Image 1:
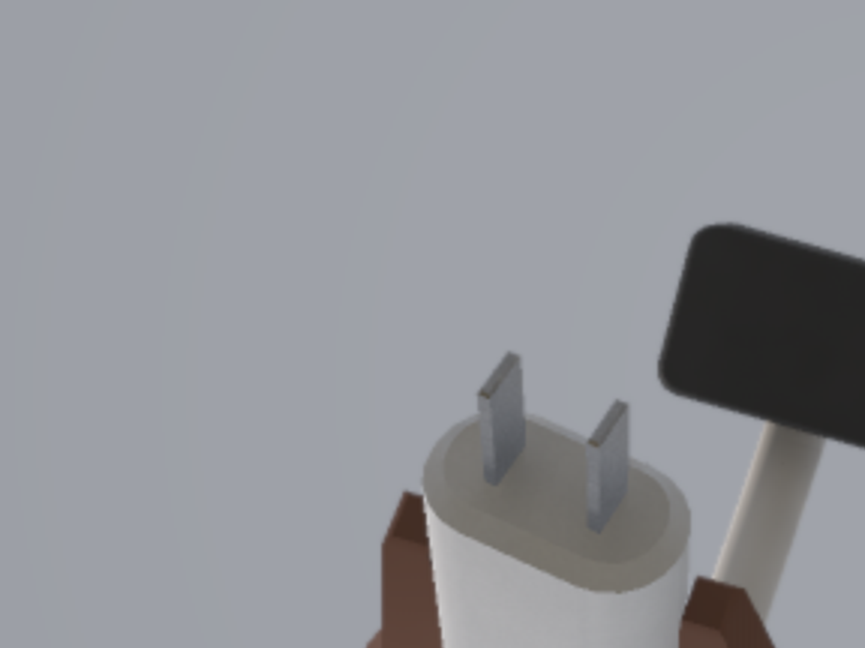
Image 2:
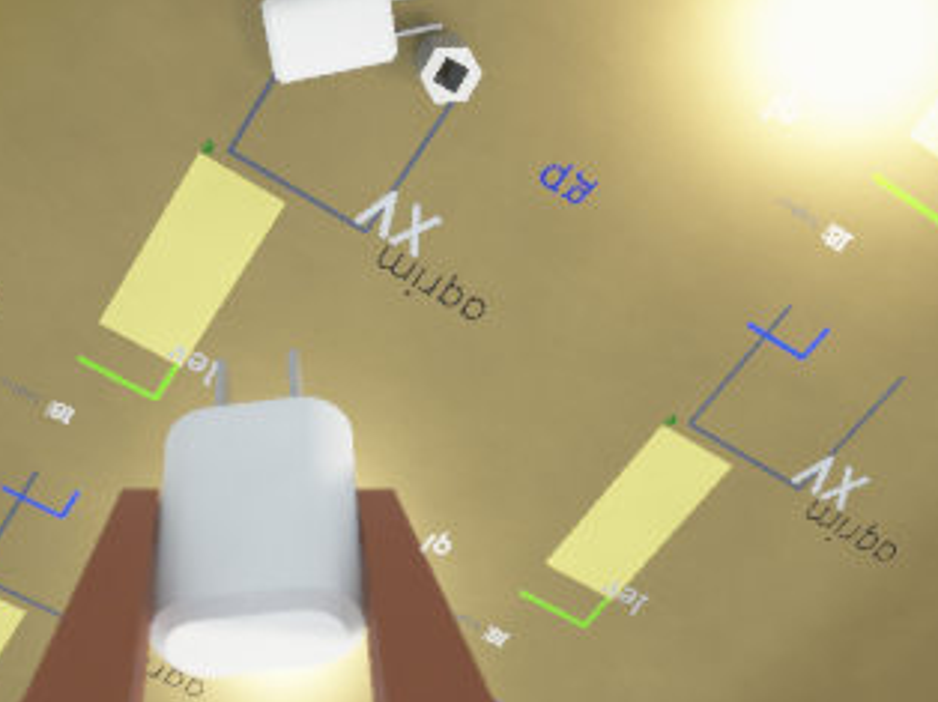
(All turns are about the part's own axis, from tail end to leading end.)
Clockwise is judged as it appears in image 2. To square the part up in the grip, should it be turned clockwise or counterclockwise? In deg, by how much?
Clockwise, 10°

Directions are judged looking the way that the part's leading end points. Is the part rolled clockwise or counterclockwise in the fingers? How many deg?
Counterclockwise, 10°

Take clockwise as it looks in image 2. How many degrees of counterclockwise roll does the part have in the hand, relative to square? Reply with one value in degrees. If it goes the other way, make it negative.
10
